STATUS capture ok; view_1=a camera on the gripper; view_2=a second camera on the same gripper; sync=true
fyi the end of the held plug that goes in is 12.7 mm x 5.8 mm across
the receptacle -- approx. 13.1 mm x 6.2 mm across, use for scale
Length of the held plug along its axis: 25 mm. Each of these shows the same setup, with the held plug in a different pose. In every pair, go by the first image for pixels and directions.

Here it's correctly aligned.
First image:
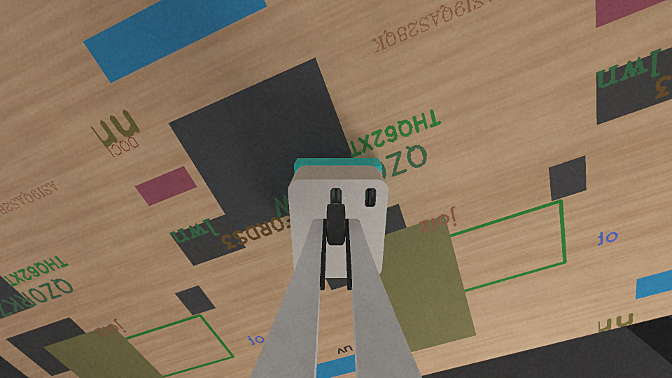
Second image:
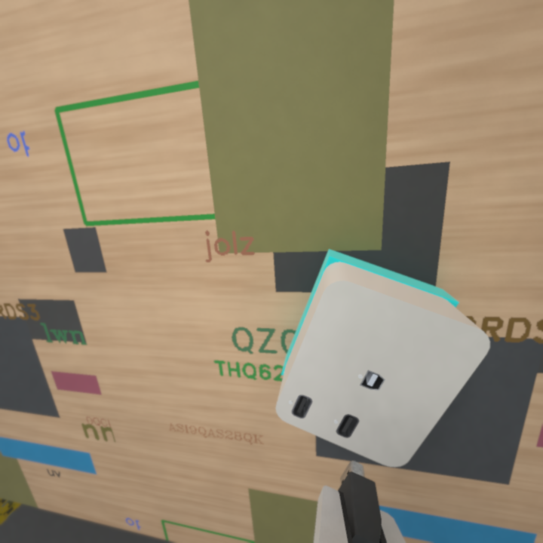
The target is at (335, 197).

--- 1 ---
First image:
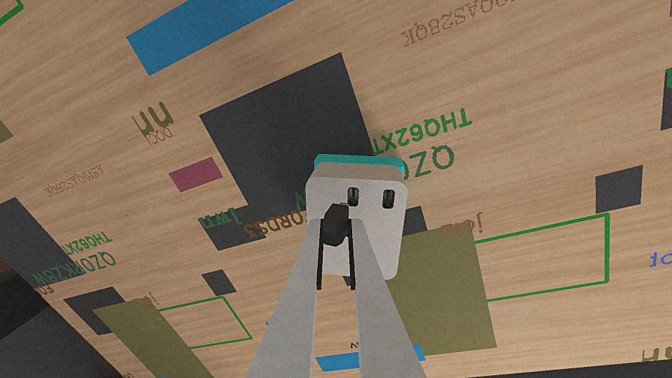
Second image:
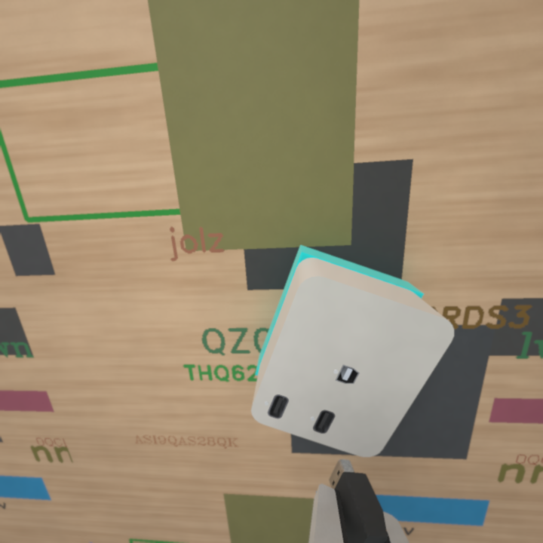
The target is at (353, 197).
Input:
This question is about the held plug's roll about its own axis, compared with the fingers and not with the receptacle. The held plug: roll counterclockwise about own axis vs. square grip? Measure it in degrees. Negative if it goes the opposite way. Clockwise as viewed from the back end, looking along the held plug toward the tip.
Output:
1
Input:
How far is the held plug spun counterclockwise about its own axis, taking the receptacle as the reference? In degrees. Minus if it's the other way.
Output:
1
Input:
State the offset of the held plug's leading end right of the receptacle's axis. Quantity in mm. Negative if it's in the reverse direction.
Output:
-4.1
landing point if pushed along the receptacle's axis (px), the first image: (347, 196)

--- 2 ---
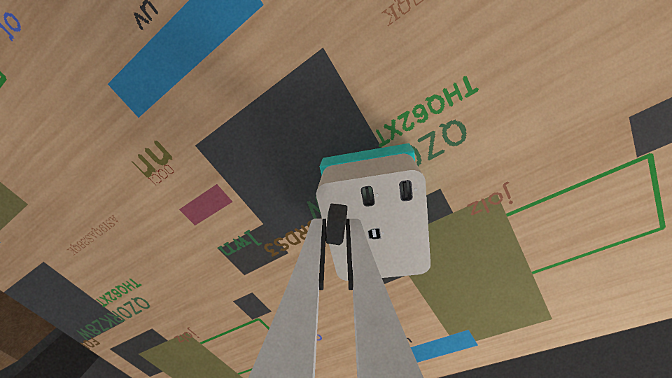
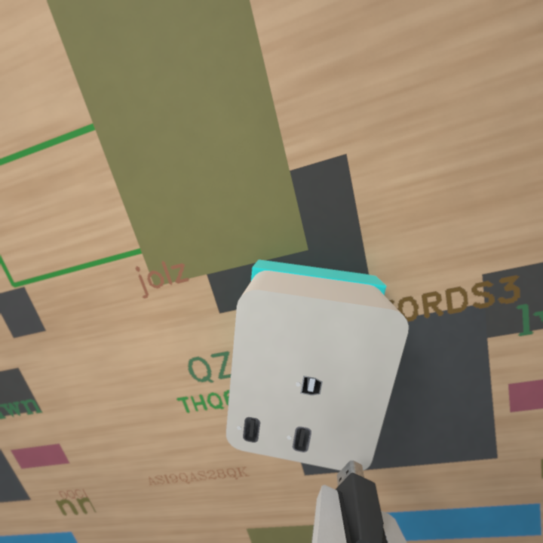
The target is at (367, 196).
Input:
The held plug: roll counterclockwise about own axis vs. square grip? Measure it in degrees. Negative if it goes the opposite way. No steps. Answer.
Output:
-7
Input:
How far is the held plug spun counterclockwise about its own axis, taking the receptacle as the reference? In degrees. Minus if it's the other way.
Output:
-18
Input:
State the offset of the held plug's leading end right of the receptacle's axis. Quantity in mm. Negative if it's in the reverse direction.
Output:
-18.2
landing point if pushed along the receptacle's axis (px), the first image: (339, 203)

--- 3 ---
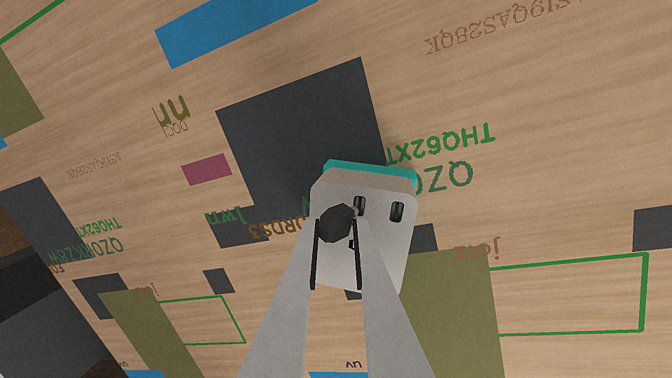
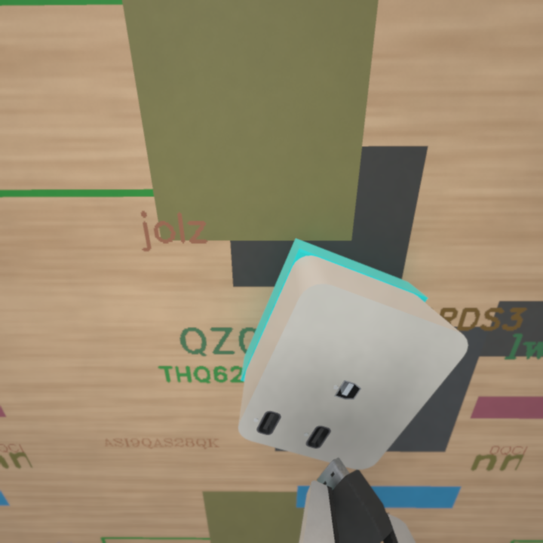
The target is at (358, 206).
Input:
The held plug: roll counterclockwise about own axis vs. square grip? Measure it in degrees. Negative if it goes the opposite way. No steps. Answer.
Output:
-15
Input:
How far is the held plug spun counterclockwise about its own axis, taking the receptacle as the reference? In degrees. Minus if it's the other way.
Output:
-9
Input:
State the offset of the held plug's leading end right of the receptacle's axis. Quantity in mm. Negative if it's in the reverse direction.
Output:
-1.3
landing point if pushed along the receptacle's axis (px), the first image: (356, 207)

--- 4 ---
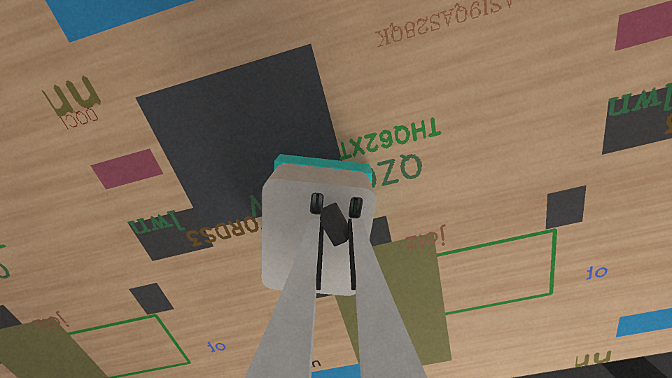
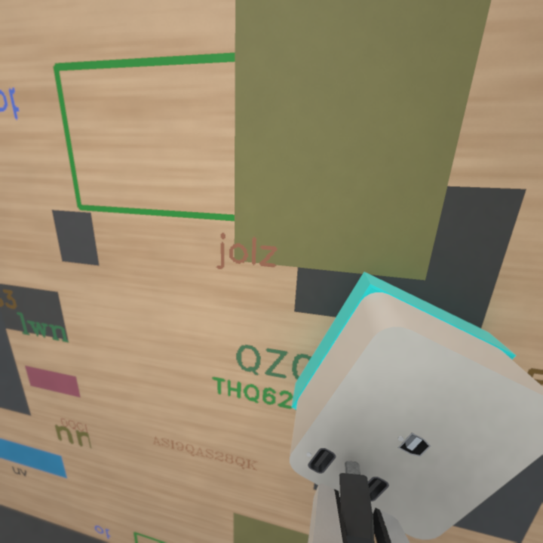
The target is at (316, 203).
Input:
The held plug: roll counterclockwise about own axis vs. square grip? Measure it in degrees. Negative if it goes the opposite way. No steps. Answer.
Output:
27
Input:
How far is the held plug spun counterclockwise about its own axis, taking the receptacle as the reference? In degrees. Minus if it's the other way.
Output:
33
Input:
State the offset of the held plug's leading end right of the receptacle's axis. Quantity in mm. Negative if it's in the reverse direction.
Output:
11.6
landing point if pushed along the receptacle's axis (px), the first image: (335, 211)
